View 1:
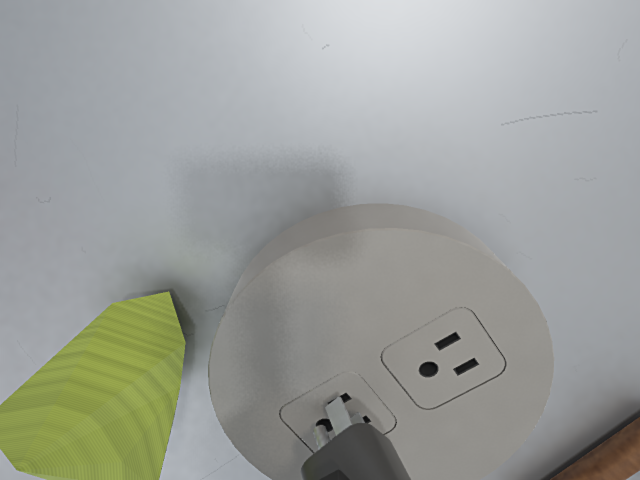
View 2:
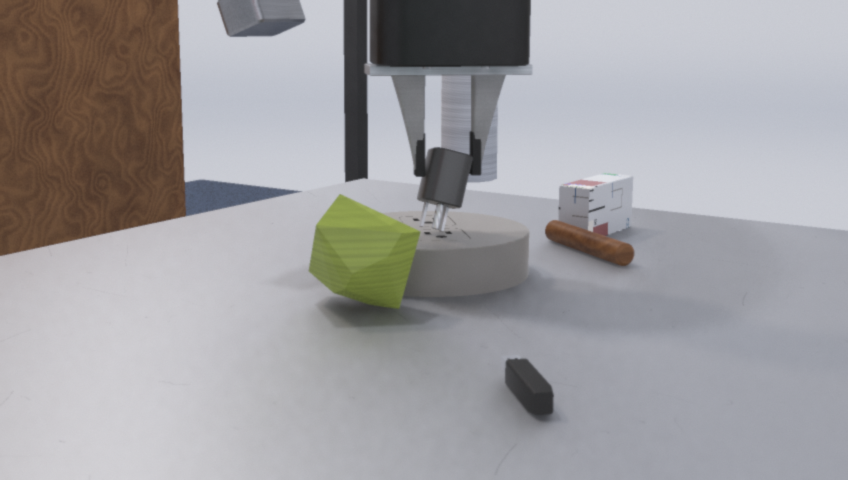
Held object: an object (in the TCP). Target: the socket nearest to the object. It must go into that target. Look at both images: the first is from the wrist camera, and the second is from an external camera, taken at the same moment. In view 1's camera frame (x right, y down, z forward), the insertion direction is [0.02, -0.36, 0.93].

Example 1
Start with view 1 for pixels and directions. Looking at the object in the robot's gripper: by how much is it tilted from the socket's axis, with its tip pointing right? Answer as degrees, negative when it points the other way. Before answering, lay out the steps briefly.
Tip at [331, 418]
20 mm back along its center line: [352, 469]
If it were straight, that would be at [332, 468]
The difference has a component of 20.0 px right
At about 3.22 px/mm, that's 20.0 / 3.22 = 6.2 mm
Its rear end leans asin(6.2 / 20) = 18° that way, so its tip points left
Answer: -18
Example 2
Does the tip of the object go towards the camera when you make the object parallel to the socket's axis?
no
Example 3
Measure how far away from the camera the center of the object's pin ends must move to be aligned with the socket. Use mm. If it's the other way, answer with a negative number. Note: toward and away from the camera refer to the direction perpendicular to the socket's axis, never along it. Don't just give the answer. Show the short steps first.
View 1: tip at [331, 418], socket at [338, 418]
View 2: tip at [432, 229], socket at [439, 234]
Let g be the gap along the axis, d the offset away from view 1's camera, and s the offset to the right in view 1
s ≈ -2.3 mm
In view 1 it looks 0.0 mm out along the axis: 0.7 g + 0.71 d + 0.01 s = 0.0
In view 2 it looks 3.2 mm out along the axis: 0.98 g - 0.08 d + 0.18 s = 3.2
Solving: g = 3.4 mm, d = -3.3 mm
Answer: 3.3
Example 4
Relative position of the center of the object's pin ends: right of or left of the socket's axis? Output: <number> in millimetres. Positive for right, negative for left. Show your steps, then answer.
Tip at [331, 418], socket at [338, 418]
Gap along the axis ≈ 3.4 mm
Pushed straight in, it lands at [331, 411]
Its miss has a component of 6.3 px left
Scale that way ≈ 2.75 px/mm
Offset = 6.3 / 2.75 = 2.3 mm
Answer: -2.3
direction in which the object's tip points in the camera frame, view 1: [-0.30, -0.43, 0.86]
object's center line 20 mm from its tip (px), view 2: [440, 196]
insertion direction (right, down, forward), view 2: [-0.01, 0.98, 0.20]
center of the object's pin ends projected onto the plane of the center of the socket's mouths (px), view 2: [432, 234]
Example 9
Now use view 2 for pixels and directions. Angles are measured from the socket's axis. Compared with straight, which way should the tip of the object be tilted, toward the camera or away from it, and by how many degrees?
Away from the camera, 14°
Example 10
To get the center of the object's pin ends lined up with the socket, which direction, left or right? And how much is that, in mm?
4.0 mm right
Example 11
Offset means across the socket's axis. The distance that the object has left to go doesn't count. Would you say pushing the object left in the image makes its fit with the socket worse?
Yes
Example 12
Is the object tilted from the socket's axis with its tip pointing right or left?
left
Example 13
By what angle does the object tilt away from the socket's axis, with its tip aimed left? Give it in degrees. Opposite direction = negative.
12
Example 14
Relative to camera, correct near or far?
Far
